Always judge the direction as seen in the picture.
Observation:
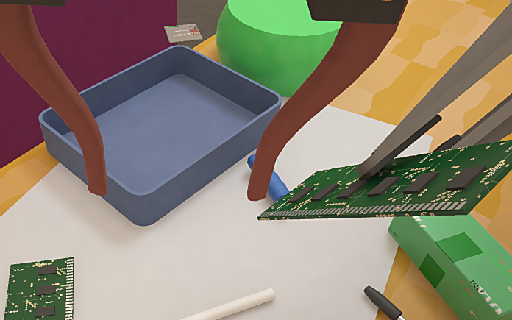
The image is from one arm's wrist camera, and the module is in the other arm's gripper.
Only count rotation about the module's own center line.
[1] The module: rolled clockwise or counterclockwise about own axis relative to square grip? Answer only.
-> Clockwise

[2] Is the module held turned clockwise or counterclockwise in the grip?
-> Clockwise
